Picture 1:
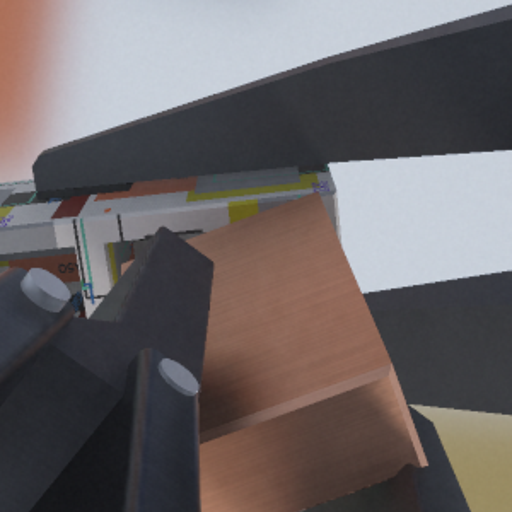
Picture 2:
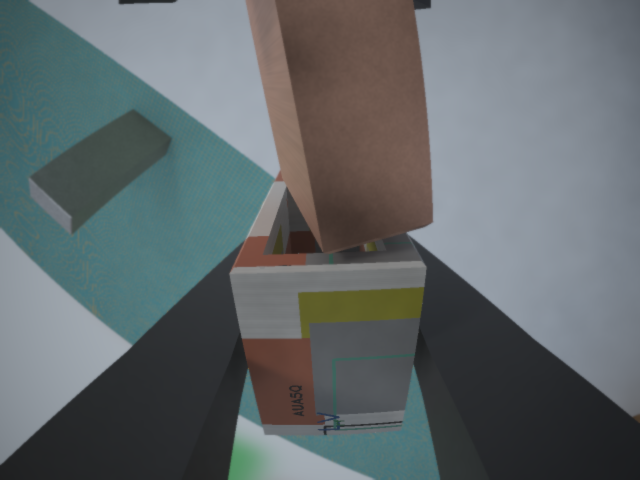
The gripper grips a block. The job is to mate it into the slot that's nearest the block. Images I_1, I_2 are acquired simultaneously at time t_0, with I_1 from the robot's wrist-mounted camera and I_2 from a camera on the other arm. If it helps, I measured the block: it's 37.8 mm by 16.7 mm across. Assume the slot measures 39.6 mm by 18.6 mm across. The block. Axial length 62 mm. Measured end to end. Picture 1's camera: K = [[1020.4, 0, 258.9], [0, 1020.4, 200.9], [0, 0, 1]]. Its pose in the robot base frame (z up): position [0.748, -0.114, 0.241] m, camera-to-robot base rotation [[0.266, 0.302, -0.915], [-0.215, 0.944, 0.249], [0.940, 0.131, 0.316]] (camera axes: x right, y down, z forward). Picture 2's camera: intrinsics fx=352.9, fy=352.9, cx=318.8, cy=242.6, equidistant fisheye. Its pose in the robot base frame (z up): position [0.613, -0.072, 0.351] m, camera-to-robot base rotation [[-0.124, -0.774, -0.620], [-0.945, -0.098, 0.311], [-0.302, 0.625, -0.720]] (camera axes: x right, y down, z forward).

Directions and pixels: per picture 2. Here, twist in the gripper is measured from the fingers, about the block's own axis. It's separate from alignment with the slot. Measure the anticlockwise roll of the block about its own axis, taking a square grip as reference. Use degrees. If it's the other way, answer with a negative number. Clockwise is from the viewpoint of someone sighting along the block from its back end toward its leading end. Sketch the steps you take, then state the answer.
Across its leading end, its midline runs from (303, 209) to (378, 190)
Square in the fingers, that would run from (314, 215) to (365, 185)
So it's rolled about 32° clockwise
Final answer: -32

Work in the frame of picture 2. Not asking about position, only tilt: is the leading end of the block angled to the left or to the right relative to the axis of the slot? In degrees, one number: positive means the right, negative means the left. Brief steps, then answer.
Leading end at (341, 199)
30 mm back along its center line: (314, 35)
If it were straight, that would be at (336, 34)
The difference has a component of 22.7 px to the left
At about 5.99 px/mm, that's 22.7 / 5.99 = 3.8 mm
Its back end leans asin(3.8 / 30) = 7° that way, so its leading end points to the right
Final answer: 7

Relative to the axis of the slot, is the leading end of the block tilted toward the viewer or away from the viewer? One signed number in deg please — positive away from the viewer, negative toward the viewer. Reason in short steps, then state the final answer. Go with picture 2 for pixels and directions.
If it were straight, the block would be seen about 73° from end-on
It's seen about 68° from end-on
Its back end leans 73 - 68 = 5° toward the viewer, so its leading end points away from the viewer
Final answer: 5

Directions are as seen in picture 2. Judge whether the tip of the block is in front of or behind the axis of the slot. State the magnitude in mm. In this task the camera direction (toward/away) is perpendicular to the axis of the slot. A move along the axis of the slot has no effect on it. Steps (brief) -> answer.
Picture 2: leading end at (341, 199), slot at (323, 209)
Picture 1: leading end at (235, 264), slot at (215, 278)
Let g be the gap along the axis, d the offset away from picture 2's camera, and s the offset to the right in picture 2
s ≈ 3.6 mm
In picture 2 it looks 1.8 mm out along the axis: 0.95 g + 0.32 d - 0.01 s = 1.8
In picture 1 it looks 3.3 mm across the axis (right is positive): -0.98 d - 0.19 s = 3.3
Solving: g = 3.3 mm, d = -4.1 mm
Final answer: 4.1 mm in front

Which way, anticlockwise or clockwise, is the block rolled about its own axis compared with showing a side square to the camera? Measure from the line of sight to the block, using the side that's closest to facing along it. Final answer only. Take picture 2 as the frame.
anticlockwise

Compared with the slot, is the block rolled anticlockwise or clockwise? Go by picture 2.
anticlockwise

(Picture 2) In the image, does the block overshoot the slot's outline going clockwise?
No.
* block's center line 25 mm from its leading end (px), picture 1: (247, 330)
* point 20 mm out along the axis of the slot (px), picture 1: (211, 317)
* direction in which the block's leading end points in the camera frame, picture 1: [-0.10, -0.37, 0.92]
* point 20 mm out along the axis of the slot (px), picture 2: (319, 108)
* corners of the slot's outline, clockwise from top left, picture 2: (286, 186), (359, 183), (386, 250), (262, 254)
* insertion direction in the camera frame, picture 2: [0.04, 0.91, 0.41]
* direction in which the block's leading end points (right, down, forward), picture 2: [0.17, 0.86, 0.47]
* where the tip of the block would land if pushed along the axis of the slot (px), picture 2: (342, 216)
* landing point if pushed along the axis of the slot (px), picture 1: (235, 258)

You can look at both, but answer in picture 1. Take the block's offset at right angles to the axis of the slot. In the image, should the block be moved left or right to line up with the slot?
Left

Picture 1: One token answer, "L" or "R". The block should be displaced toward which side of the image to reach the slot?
L

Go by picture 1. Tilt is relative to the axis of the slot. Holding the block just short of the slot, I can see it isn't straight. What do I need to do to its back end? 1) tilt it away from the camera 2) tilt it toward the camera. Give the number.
2

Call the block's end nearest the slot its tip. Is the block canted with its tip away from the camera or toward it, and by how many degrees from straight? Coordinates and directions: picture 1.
Tip toward the camera, 6°
